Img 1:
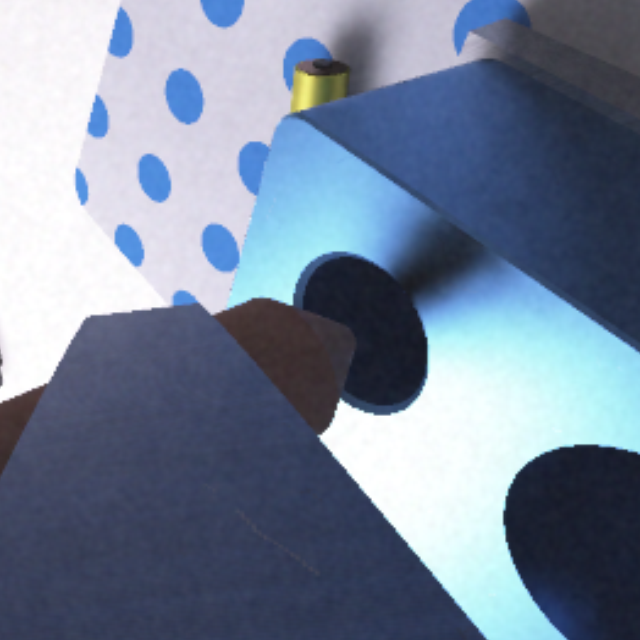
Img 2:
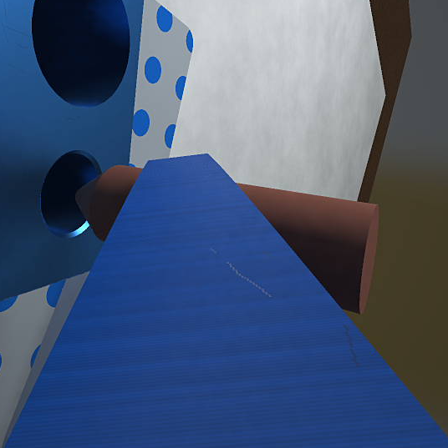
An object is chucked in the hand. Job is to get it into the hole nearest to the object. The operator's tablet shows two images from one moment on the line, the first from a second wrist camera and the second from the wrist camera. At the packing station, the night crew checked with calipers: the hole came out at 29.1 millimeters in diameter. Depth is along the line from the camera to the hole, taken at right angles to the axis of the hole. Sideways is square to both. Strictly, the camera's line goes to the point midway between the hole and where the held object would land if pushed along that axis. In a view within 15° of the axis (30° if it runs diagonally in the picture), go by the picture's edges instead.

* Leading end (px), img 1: [343, 338]
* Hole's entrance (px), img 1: [355, 334]
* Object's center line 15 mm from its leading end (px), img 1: [283, 367]
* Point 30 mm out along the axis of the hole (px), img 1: [230, 393]
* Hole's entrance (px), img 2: [74, 194]
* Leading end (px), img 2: [80, 196]
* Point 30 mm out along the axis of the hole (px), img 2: [143, 209]
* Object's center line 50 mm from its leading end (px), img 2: [208, 223]
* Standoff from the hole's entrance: 3.0 mm
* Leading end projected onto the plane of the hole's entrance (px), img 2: [74, 194]
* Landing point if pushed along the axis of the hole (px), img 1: [355, 333]
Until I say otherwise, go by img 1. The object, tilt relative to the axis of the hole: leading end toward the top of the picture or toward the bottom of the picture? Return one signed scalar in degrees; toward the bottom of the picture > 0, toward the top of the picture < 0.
0
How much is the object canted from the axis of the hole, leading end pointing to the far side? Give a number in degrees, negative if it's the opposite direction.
0
